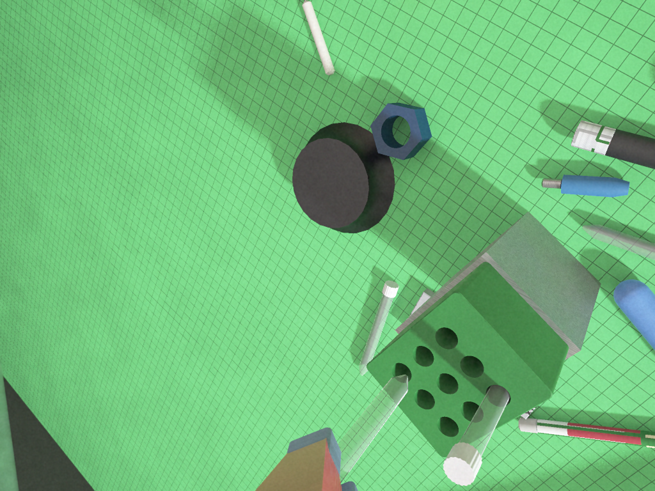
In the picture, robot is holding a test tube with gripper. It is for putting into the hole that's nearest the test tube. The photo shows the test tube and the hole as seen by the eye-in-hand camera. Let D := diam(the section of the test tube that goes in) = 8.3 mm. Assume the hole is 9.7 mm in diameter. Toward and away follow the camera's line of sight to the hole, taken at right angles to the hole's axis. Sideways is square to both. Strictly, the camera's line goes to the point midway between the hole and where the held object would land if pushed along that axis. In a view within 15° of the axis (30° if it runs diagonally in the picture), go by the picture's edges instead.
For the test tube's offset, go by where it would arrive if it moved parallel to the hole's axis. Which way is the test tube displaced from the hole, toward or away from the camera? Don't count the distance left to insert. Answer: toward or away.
away
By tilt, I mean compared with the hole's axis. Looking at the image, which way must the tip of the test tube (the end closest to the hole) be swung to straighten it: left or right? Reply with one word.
right
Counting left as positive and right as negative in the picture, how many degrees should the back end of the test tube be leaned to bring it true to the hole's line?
2°
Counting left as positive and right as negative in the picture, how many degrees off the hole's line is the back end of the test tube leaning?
-2°
